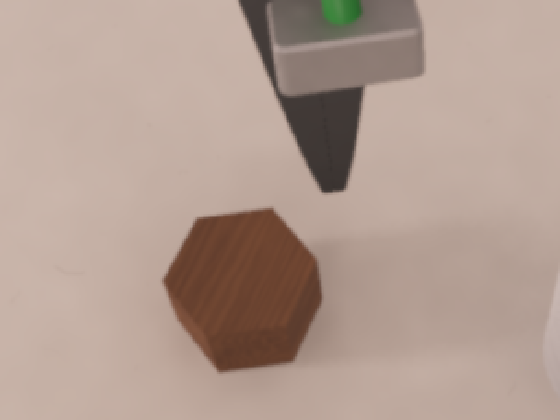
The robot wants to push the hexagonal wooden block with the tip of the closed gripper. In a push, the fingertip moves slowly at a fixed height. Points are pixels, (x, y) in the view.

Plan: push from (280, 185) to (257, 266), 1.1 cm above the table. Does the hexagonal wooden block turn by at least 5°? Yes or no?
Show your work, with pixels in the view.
In the view, it goes mostly down.
The center of mass is at (245, 290). Projected to the push's height, it's at (248, 299).
The push's line passes through the center of mass.
Pushing down, through the center of mass, slides it with almost no turn.
Answer: No
